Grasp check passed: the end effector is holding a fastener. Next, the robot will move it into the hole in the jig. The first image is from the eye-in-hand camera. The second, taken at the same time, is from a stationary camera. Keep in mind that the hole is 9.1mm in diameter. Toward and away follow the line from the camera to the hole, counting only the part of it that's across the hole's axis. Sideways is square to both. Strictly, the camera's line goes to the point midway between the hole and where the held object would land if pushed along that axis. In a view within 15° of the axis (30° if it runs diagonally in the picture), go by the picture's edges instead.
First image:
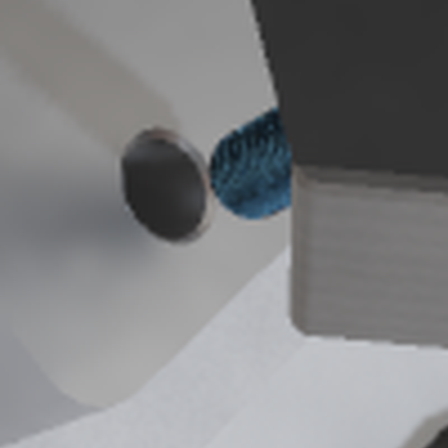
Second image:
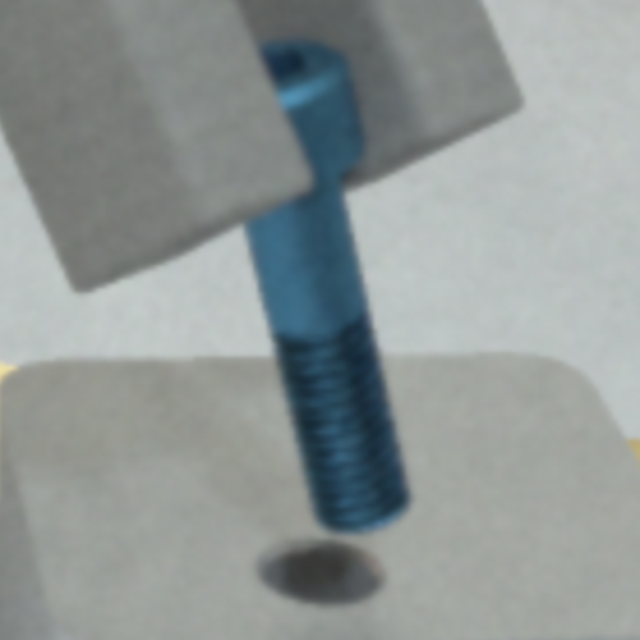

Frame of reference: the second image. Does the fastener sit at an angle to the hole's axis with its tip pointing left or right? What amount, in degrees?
17° right
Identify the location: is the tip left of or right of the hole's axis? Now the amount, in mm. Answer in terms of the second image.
2.8 mm right
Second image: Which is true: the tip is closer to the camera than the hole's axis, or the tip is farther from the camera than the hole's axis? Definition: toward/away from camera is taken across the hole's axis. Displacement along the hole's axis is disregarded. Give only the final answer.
Closer
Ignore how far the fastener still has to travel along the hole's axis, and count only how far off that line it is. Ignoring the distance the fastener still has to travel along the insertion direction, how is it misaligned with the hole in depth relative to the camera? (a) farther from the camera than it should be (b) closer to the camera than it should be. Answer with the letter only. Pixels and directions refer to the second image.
b
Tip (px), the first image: (249, 175)
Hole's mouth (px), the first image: (169, 186)
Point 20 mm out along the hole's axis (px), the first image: (315, 109)
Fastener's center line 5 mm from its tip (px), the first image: (273, 163)
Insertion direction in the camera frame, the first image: [-0.61, 0.13, 0.78]
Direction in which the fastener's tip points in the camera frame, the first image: [-0.39, 0.00, 0.92]
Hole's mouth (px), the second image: (321, 571)
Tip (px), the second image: (363, 510)
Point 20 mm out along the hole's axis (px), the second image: (344, 345)
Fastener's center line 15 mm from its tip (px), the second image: (323, 340)
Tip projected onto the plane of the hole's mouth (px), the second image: (354, 588)
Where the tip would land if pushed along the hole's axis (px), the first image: (200, 199)
